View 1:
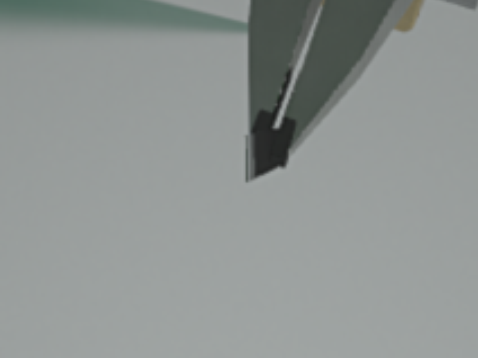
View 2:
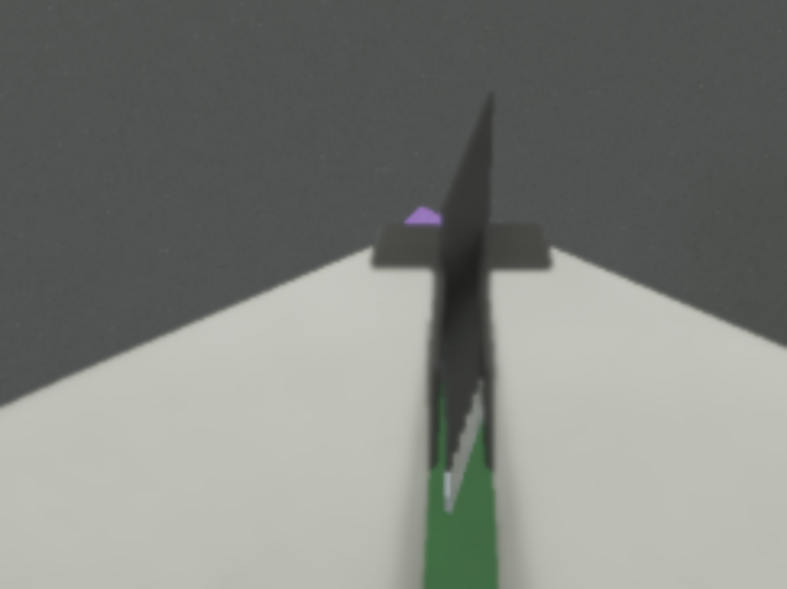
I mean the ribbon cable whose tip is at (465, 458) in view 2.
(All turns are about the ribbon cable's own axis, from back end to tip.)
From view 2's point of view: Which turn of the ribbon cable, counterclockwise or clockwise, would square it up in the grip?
Counterclockwise

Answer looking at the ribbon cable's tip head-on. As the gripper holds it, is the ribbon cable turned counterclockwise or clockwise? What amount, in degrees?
Counterclockwise, 16.2°

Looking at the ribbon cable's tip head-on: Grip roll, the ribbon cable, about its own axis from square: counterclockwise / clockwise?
Counterclockwise
